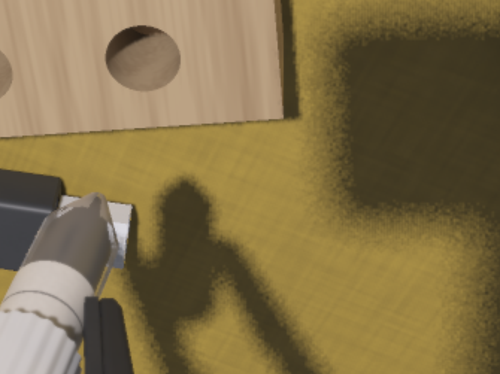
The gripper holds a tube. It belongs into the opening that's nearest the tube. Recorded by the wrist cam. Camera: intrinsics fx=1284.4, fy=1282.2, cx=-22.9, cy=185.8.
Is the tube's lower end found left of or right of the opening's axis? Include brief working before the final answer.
Tip at (97, 199), opening at (142, 58)
Gap along the axis ≈ 40.3 mm
Pushed straight in, it lands at (125, 62)
Its miss has a component of 16.5 px left
Scale that way ≈ 5.99 px/mm
Offset = 16.5 / 5.99 = 2.8 mm
Final answer: Left
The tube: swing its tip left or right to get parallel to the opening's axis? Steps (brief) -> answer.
Tip at (97, 199)
30 mm back along its center line: (37, 332)
If it were straight, that would be at (69, 338)
The difference has a component of 32.6 px left
At about 8.05 px/mm, that's 32.6 / 8.05 = 4.0 mm
Its back end leans asin(4.0 / 30) = 8° that way, so its tip points right
Final answer: Left
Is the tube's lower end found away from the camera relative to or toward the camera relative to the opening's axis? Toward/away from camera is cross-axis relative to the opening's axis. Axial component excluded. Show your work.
Tip at (97, 199), opening at (142, 58)
Gap along the axis ≈ 40.3 mm
Pushed straight in, it lands at (125, 62)
Its miss has a component of 6.1 px away from the camera
Scale that way ≈ 5.21 px/mm
Offset = 6.1 / 5.21 = 1.2 mm
Final answer: Away
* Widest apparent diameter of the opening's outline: 76 px
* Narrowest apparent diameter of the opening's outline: 65 px
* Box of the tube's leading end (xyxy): [87, 191, 106, 207]
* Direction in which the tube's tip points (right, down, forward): [0.32, -0.55, 0.77]
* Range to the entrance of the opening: 21.8 cm
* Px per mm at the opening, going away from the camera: 5.2
